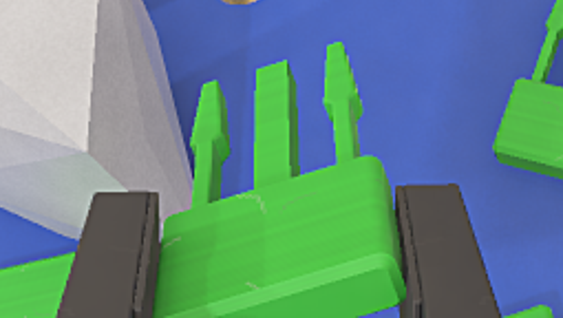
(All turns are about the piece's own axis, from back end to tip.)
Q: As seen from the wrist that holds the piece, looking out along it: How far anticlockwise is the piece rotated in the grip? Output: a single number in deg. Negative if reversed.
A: 18
